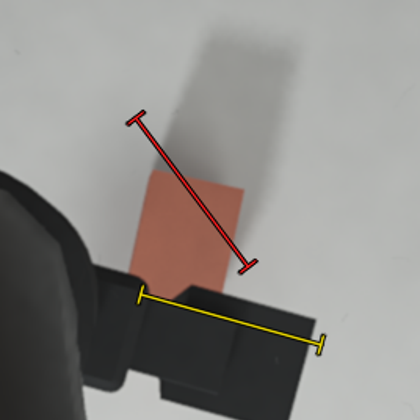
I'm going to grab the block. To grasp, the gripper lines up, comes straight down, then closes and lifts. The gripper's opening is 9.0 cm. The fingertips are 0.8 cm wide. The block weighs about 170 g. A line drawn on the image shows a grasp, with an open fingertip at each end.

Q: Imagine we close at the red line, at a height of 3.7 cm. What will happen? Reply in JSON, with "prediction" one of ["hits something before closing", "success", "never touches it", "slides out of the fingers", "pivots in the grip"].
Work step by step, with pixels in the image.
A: Open fingertips: [135, 118] and [248, 266]
Way in: clear.
The fingers overlap it by 2.7 cm from their tips.
They meet a corner or a slope.
That's too steep for friction to hold.
Answer: {"prediction": "slides out of the fingers"}
